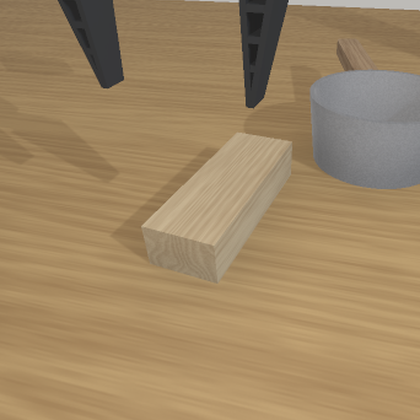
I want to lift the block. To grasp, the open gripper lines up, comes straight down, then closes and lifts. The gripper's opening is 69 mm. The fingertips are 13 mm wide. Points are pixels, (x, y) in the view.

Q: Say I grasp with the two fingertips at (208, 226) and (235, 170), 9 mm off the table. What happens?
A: A finger hits the block on the way in.
